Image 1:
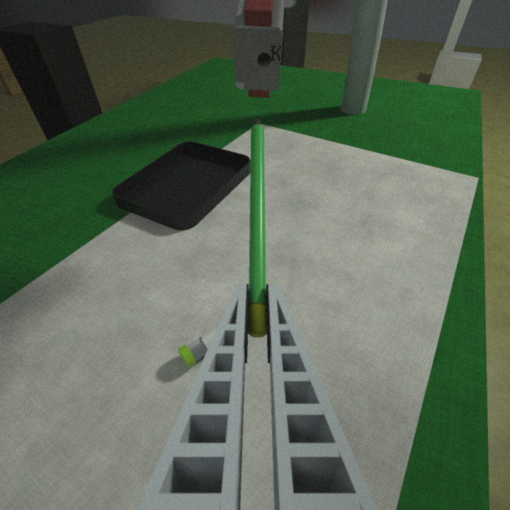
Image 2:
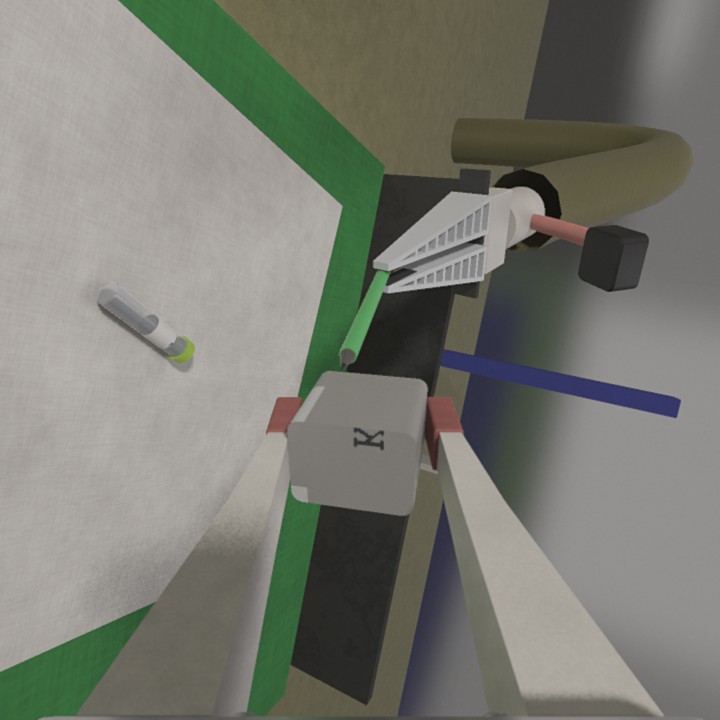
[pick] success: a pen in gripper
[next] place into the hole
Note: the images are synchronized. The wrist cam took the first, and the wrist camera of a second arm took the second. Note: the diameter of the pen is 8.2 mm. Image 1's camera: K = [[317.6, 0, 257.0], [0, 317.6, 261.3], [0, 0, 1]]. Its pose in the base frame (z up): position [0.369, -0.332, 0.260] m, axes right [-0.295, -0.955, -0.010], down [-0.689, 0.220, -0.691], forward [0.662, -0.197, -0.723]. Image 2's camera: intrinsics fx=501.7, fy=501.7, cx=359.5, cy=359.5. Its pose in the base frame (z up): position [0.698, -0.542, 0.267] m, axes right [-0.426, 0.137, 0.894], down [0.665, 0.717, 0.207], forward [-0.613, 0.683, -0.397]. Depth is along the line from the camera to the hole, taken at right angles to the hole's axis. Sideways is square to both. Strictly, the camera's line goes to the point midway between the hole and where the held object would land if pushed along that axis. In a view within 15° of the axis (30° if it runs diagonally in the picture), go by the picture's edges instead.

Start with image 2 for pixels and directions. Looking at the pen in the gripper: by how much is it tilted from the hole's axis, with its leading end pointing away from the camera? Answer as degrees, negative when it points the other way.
3.4
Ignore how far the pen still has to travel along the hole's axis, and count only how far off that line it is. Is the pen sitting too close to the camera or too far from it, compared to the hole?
Too far
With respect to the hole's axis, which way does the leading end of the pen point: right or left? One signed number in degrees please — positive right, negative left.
3.3
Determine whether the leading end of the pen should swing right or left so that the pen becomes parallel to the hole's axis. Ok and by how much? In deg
Left, 3.3°
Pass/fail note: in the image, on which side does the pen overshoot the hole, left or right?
Left
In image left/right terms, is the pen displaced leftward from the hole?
Yes
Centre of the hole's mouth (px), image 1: [264, 60]
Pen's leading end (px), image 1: [257, 116]
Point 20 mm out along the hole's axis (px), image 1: [261, 78]
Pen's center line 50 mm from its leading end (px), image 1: [257, 175]
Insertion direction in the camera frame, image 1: [0.08, -0.87, 0.48]
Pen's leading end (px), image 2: [342, 368]
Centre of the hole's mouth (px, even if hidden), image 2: [376, 399]
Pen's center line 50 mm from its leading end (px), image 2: [362, 322]
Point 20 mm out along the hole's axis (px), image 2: [384, 376]
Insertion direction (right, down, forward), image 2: [-0.21, 0.39, -0.90]
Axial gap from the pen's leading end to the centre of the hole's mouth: 28.8 mm
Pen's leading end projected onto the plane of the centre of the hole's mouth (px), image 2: [323, 399]
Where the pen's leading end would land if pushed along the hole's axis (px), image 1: [260, 89]
